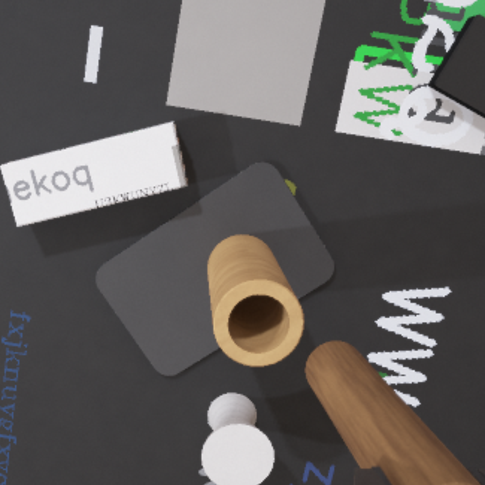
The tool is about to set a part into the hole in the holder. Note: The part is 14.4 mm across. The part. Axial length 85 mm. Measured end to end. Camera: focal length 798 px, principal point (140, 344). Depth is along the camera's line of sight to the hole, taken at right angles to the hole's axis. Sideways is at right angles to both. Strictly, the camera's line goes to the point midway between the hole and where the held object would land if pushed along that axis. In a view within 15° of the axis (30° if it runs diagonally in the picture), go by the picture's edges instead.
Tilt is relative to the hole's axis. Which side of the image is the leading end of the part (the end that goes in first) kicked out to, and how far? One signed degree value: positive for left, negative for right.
3°
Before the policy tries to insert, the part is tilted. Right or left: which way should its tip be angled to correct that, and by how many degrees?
Right, 3 degrees
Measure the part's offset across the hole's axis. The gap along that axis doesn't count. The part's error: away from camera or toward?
Away from the camera.
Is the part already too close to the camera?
No
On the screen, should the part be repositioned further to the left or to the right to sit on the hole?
It should be repositioned further to the left.
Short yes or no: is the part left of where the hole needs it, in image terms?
No
